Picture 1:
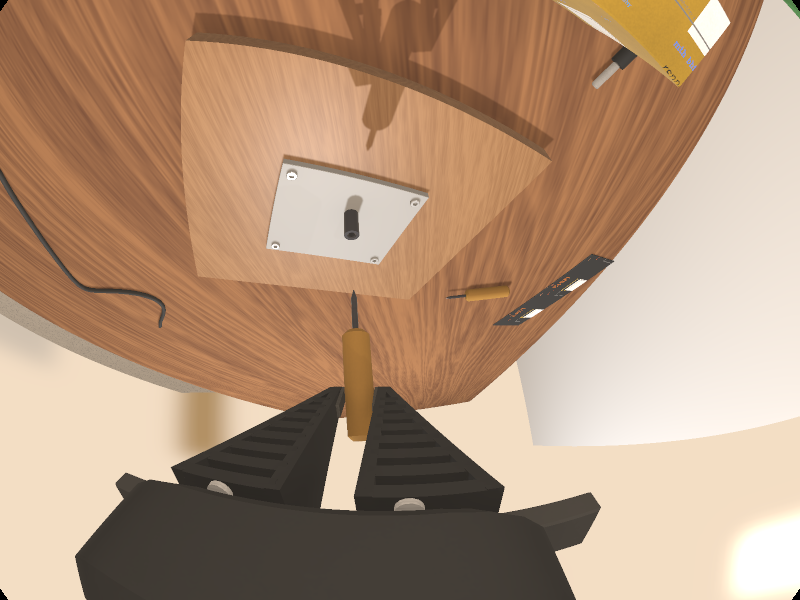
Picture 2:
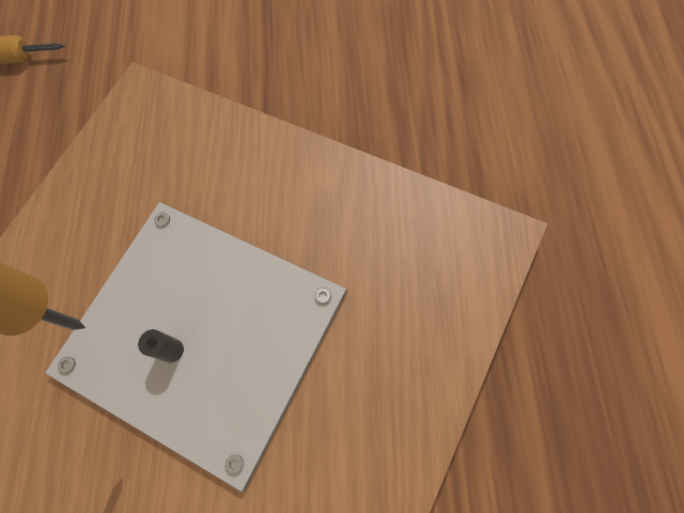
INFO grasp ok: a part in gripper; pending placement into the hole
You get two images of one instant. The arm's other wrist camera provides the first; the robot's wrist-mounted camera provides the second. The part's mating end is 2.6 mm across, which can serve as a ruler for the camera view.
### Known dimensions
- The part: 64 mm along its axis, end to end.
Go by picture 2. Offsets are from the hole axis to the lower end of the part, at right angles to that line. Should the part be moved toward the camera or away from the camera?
away from the camera
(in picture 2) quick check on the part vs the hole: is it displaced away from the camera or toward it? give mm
toward the camera, 0.8 mm
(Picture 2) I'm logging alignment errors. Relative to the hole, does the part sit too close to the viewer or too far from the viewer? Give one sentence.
It sits too close to the viewer.
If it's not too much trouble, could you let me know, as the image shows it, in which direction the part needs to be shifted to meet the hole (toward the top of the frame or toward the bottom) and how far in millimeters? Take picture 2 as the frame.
Toward the top of the frame, 2.2 mm
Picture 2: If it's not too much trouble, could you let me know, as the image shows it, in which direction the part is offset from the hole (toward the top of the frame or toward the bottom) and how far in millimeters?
Toward the bottom of the frame, 2.2 mm
